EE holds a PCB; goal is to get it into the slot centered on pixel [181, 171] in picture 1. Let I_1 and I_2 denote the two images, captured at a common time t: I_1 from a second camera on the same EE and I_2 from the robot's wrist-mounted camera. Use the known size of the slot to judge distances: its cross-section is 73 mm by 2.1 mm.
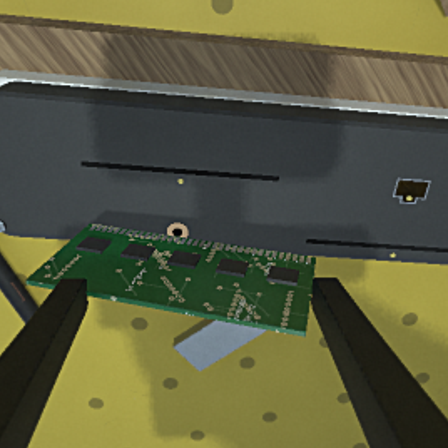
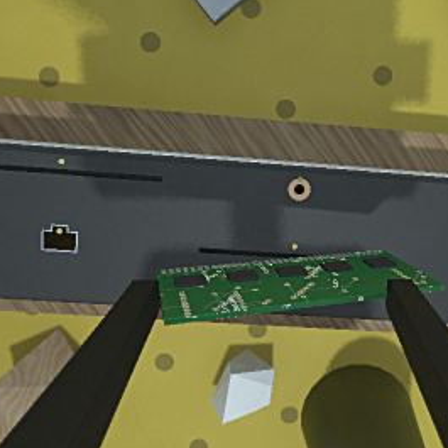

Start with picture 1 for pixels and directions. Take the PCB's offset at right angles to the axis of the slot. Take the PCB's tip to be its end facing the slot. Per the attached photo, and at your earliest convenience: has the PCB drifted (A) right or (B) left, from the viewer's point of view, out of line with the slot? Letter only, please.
A
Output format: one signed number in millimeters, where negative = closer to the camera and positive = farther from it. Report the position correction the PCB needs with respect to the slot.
-8
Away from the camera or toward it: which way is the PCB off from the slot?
away
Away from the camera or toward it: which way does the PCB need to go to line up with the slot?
toward
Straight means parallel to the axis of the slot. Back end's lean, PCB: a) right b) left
b
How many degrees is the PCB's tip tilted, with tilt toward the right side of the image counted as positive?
16.0°
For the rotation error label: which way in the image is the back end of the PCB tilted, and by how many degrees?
Left, 16.0°
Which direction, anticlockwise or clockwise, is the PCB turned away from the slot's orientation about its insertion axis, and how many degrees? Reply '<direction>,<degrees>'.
anticlockwise,4.1
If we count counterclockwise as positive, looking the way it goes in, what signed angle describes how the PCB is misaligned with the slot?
4.1°
